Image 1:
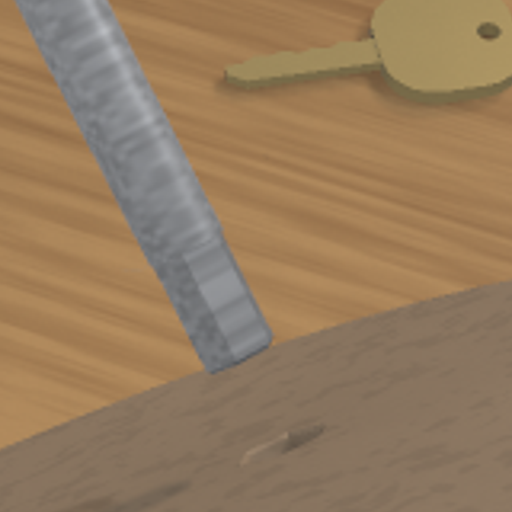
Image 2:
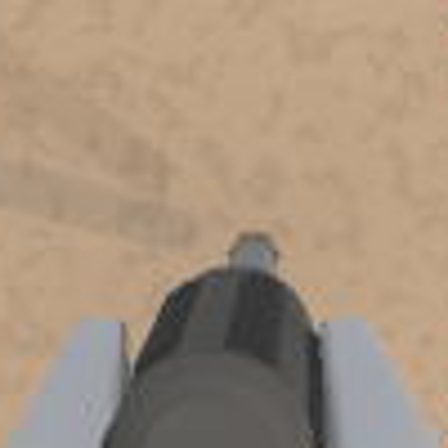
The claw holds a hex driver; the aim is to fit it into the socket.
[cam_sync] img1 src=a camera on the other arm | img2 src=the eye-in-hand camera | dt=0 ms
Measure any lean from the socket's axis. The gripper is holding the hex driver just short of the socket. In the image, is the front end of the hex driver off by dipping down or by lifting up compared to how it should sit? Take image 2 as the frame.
down
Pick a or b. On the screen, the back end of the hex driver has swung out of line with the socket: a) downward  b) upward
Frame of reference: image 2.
b
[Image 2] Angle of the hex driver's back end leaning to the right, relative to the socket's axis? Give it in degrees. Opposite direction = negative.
-3.4
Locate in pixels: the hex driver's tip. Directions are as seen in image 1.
(242, 358)
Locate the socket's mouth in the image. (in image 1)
(282, 444)
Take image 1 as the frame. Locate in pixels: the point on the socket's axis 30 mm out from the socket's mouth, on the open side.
(140, 101)
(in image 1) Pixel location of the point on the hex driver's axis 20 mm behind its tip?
(130, 137)
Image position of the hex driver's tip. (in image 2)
(254, 261)
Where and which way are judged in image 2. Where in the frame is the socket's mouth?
(253, 256)
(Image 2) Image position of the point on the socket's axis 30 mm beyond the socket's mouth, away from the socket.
(257, 312)
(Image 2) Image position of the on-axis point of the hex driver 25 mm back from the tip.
(246, 298)
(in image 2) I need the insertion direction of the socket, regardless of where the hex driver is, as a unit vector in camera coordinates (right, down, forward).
[0.00, -0.29, 0.96]
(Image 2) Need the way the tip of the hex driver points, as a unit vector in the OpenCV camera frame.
[0.06, -0.24, 0.97]
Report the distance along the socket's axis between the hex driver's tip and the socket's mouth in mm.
7.6 mm
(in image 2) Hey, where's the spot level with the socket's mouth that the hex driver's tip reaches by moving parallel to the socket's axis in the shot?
(253, 249)
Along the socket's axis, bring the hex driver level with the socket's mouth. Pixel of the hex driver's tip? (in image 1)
(278, 443)
